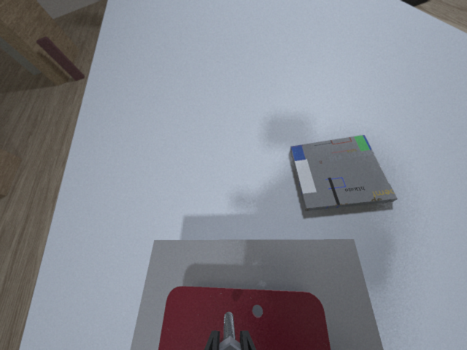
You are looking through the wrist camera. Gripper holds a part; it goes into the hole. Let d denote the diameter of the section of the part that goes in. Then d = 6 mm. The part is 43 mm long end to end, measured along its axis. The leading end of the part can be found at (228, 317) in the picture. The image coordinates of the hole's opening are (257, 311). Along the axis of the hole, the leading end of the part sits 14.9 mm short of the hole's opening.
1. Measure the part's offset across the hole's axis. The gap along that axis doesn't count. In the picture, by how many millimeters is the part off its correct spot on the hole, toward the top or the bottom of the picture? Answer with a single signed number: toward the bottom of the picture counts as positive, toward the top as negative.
+1.4 mm
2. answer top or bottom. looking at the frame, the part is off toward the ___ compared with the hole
bottom
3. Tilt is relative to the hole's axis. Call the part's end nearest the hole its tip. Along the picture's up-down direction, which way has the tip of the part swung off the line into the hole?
Upward
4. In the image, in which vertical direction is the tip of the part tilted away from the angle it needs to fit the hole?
Up
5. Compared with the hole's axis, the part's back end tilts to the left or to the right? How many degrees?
13° right
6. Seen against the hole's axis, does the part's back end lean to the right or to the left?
Right
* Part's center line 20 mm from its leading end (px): (229, 332)
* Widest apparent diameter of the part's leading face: 11 px
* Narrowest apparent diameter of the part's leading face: 9 px
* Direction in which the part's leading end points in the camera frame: [-0.04, 0.32, 0.95]
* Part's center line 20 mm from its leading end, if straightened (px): (220, 324)
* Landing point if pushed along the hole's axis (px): (233, 312)
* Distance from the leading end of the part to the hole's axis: 17.1 mm
